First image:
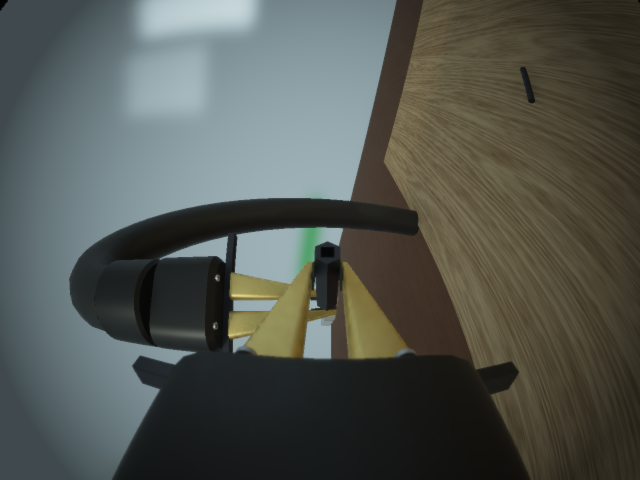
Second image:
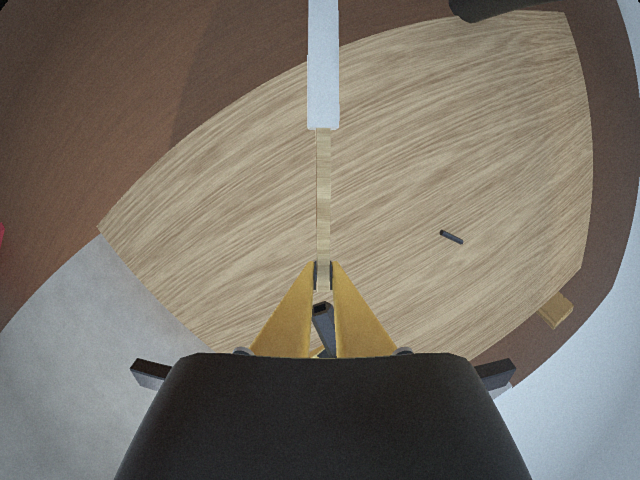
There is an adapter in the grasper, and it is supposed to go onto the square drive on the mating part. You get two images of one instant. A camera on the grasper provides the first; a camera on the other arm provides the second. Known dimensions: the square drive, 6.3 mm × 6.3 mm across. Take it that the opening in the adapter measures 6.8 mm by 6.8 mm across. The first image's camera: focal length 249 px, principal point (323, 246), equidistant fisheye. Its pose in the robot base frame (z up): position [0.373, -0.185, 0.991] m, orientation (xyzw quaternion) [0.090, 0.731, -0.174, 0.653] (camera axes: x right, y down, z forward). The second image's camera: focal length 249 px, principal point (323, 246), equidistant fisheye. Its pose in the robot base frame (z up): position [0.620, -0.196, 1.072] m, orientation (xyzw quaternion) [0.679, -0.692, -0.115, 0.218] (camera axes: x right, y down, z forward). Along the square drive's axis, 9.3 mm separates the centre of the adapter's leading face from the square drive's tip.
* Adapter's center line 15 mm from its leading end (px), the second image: (328, 328)
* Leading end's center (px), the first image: (326, 301)
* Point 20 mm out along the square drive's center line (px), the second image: (323, 318)
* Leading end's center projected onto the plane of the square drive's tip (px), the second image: (319, 293)
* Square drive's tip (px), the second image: (323, 289)
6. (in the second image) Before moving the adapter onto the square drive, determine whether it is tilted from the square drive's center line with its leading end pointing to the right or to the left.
Left
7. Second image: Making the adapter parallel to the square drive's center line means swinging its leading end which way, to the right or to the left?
Right
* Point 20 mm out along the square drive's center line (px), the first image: (335, 295)
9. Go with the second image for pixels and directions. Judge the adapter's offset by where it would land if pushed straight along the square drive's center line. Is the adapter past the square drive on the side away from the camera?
No
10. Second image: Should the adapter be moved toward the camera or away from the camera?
away from the camera
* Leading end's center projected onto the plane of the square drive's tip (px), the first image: (326, 303)
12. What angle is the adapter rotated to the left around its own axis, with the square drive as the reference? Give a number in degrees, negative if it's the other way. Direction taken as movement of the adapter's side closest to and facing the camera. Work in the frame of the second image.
1
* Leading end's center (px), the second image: (319, 308)
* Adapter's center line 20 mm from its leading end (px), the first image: (327, 284)
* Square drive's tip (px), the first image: (333, 300)
